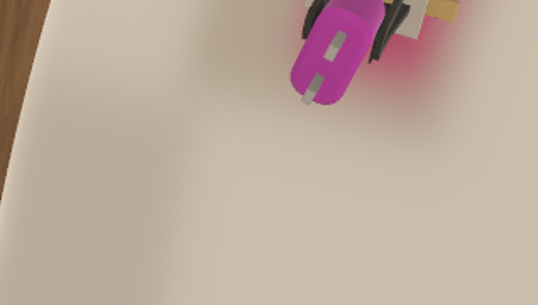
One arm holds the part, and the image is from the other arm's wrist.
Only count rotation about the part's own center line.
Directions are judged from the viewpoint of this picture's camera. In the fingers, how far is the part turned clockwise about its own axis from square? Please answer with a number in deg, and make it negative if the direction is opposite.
13
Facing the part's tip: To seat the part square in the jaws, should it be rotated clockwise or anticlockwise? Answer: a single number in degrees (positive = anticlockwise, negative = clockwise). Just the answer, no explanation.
13
